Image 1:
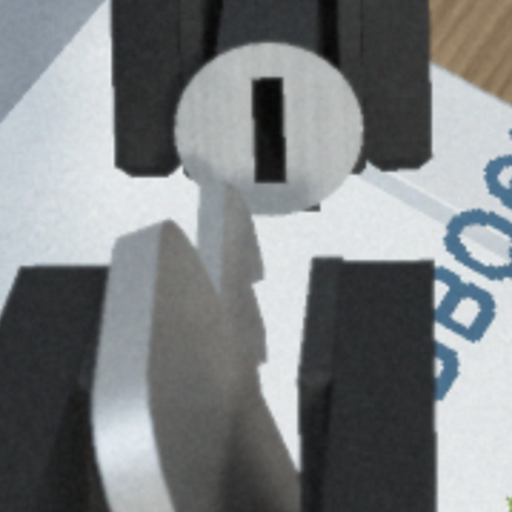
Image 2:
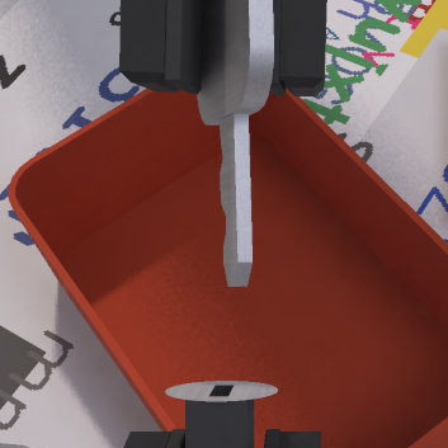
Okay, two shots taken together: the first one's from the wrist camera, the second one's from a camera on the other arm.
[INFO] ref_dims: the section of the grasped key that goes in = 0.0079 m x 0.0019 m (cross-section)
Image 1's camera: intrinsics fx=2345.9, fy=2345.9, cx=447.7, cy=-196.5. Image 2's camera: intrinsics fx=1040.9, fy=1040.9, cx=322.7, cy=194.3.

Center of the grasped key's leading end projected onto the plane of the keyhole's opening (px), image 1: [243, 135]
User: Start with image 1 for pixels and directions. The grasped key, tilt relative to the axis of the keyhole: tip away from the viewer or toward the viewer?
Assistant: Toward
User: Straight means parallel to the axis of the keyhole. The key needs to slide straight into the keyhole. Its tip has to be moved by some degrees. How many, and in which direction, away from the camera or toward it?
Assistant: 2 degrees, away from the camera.
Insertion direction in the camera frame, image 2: [0.00, 1.00, -0.01]
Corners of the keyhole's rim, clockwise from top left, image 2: [215, 384], [234, 384], [228, 397], [208, 397]
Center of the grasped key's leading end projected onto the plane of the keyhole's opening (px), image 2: [237, 390]
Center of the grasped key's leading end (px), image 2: [237, 286]
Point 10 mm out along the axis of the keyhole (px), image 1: [264, 187]
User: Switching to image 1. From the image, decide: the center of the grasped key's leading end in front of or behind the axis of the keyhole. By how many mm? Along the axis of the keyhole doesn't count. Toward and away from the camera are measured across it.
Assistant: Behind, 0.6 mm
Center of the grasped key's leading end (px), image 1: [234, 211]
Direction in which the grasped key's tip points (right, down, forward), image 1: [-0.07, -0.31, 0.95]
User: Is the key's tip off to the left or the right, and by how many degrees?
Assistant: The left, 2°
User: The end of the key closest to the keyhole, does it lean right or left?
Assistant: It leans left.
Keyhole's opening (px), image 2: [221, 390]
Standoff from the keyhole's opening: 12.9 mm
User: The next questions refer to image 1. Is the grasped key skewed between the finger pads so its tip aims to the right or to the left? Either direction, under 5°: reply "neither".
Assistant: neither
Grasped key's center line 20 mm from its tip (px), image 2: [233, 126]
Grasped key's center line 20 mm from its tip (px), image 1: [229, 367]
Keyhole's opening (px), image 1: [269, 130]
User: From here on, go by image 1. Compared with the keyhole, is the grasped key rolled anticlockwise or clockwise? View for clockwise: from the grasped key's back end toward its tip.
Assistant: Anticlockwise
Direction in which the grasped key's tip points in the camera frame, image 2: [0.03, 1.00, -0.05]
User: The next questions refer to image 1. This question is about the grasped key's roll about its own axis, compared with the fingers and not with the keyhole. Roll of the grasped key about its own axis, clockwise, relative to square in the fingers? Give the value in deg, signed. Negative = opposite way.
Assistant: -19
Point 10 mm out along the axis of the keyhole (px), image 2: [221, 310]
